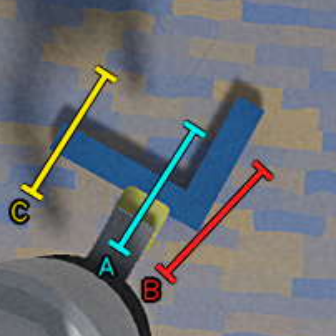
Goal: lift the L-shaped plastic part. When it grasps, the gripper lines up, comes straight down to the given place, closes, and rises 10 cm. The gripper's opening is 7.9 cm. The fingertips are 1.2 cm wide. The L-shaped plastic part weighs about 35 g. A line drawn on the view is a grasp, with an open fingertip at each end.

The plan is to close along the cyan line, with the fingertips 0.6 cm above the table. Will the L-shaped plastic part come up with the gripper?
Yes.
